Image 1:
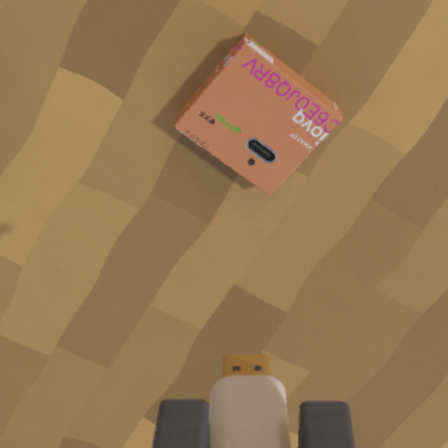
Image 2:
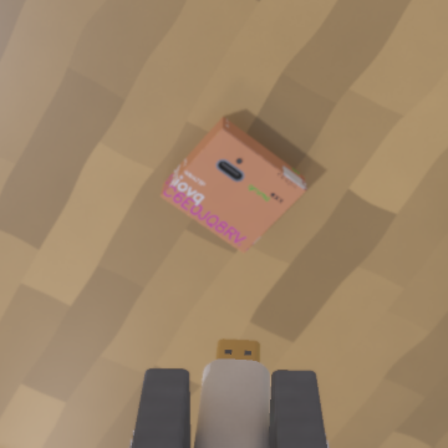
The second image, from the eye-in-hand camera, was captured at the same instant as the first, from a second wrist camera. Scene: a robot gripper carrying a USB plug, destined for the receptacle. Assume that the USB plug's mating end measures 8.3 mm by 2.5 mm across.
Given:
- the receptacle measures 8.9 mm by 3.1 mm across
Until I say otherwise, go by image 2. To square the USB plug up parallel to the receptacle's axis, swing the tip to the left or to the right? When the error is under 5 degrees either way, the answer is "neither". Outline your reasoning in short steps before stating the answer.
Tip at (238, 343)
20 mm back along its center line: (232, 442)
If it were straight, that would be at (239, 442)
The difference has a component of 6.5 px to the left
At about 6.27 px/mm, that's 6.5 / 6.27 = 1.0 mm
Its tail end leans asin(1.0 / 20) = 3° that way, so its tip points to the right
Final answer: neither

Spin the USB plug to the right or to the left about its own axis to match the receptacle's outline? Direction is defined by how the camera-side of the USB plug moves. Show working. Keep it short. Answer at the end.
Across its tip, its midline runs from (217, 342) to (260, 344)
Matched to the receptacle, that would run from (222, 332) to (255, 354)
So it's rolled about 39° to the left
Final answer: Right

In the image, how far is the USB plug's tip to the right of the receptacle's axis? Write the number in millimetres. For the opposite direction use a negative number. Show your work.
Tip at (238, 343), receptacle at (230, 170)
Gap along the axis ≈ 71.7 mm
Pushed straight in, it lands at (238, 161)
Its miss has a component of 8.0 px to the right
Scale that way ≈ 3.22 px/mm
Offset = 8.0 / 3.22 = 2.5 mm
Final answer: +2.5

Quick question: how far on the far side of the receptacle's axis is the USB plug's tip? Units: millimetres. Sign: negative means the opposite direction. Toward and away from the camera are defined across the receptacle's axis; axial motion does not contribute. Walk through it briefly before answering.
Image 2: tip at (238, 343), receptacle at (230, 170)
Image 1: tip at (246, 359), receptacle at (261, 150)
Let g be the gap along the axis, d the offset away from image 2's camera, and s the offset to the right in image 2
s ≈ 2.5 mm
In image 2 it looks 32.8 mm out along the axis: 0.5 g + 0.87 d - 0.01 s = 32.8
In image 1 it looks 35.7 mm out along the axis: 0.46 g - 0.89 d - 0.01 s = 35.7
Solving: g = 71.3 mm, d = -3.3 mm
Final answer: -3.3

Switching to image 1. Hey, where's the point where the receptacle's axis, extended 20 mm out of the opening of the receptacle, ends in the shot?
(261, 187)

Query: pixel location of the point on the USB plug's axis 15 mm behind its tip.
(249, 435)

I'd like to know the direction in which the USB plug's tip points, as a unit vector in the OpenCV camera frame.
[-0.05, -0.34, 0.94]

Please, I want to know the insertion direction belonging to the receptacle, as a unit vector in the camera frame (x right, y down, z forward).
[0.00, -0.35, 0.94]

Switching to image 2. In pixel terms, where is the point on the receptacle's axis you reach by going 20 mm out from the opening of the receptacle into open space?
(229, 206)

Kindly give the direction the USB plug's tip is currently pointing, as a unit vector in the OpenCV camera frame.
[0.05, -0.35, 0.93]

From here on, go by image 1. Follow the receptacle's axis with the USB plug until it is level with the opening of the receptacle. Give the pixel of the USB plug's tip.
(252, 161)

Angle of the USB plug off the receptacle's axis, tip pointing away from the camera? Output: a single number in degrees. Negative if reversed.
0

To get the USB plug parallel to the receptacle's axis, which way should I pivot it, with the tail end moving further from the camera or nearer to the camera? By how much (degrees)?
0 degrees
